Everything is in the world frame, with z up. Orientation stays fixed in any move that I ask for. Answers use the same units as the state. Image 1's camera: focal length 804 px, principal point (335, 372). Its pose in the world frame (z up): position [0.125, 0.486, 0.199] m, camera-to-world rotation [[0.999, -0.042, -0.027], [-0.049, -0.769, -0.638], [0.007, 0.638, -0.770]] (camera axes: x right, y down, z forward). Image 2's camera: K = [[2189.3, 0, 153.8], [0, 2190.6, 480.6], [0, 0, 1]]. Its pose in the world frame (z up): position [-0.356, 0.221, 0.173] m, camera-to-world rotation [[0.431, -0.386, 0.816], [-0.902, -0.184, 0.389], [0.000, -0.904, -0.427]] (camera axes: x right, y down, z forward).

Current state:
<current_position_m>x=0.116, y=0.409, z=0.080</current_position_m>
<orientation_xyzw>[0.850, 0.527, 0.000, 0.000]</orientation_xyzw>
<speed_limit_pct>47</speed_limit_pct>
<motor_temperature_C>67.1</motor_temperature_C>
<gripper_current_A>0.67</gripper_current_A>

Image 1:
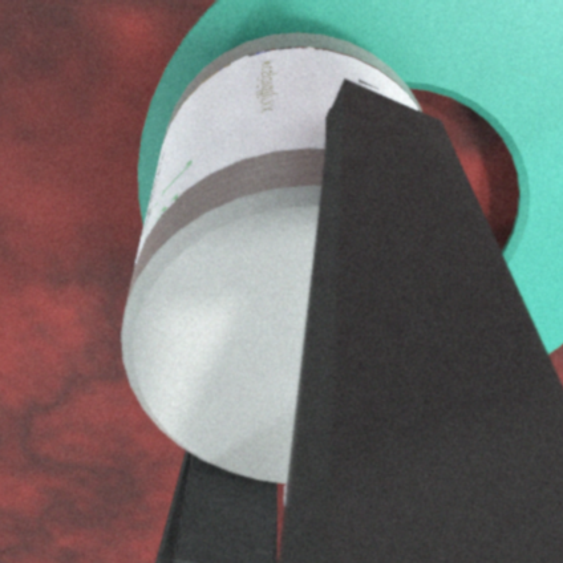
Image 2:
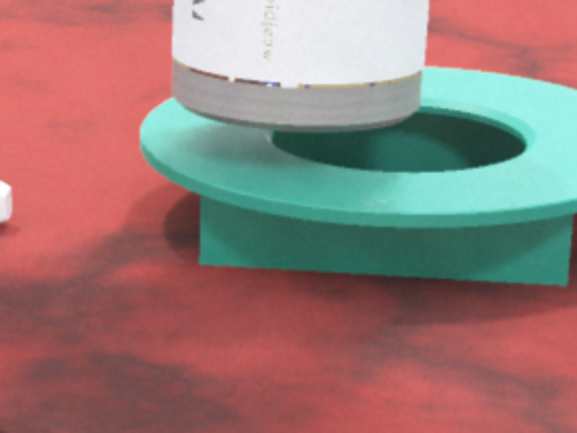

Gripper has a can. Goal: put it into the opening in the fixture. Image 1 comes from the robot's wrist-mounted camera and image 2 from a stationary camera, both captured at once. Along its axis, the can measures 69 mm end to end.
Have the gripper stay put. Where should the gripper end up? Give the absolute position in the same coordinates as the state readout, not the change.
x=0.116, y=0.409, z=0.080
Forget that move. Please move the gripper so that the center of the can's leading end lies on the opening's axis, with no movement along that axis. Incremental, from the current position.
x=0.022, y=-0.019, z=0.000
